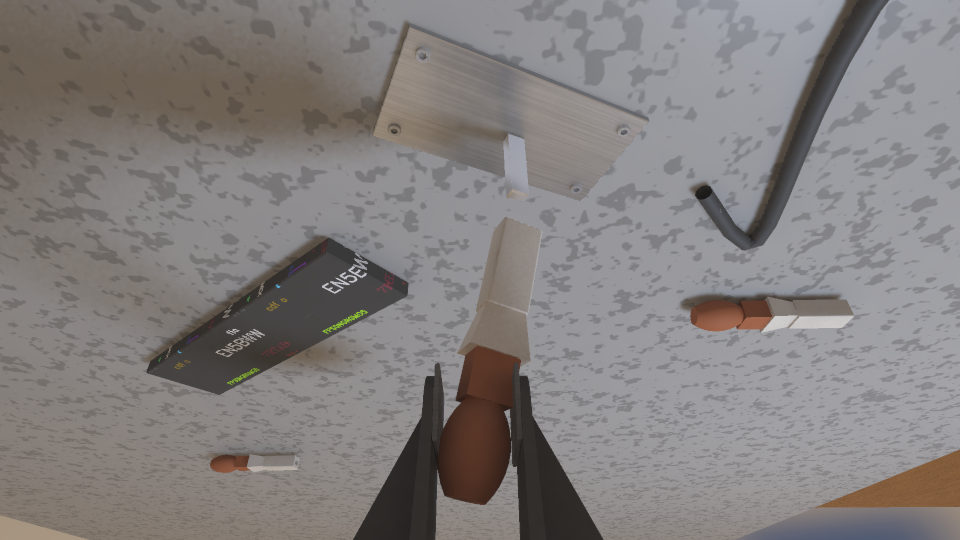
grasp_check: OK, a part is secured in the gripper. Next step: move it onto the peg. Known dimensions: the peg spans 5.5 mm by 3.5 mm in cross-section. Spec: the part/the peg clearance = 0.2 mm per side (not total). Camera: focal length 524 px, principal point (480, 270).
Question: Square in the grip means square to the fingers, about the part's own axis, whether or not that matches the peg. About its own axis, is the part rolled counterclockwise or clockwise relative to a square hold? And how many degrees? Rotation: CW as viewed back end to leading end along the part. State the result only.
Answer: 20° clockwise

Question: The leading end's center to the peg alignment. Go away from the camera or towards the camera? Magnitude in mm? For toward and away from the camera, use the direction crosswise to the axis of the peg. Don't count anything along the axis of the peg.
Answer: 2 mm towards

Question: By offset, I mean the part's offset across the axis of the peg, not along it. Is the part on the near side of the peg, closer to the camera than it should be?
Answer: No

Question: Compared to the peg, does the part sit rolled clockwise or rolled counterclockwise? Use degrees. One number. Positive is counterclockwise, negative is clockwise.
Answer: 3

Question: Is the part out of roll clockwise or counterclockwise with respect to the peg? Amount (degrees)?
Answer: 3° counterclockwise

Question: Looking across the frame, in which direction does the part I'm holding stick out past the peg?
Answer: To the left.

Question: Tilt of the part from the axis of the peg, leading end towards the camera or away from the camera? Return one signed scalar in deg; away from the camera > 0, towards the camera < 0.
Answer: -6

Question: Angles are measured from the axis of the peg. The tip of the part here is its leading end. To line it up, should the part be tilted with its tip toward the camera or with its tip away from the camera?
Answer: Tilt it 6° with its tip away from the camera.

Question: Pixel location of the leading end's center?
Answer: (517, 230)

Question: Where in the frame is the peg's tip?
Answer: (517, 197)

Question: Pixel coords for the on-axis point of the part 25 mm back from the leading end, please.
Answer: (501, 313)

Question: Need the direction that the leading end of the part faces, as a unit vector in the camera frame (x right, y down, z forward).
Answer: [0.20, -0.86, 0.47]

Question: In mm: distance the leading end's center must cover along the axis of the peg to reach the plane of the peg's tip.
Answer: 11 mm

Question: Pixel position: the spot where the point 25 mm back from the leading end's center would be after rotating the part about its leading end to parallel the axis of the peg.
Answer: (522, 309)

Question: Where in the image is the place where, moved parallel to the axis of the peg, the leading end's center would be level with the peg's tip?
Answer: (515, 202)

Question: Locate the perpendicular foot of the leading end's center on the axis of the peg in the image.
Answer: (519, 226)
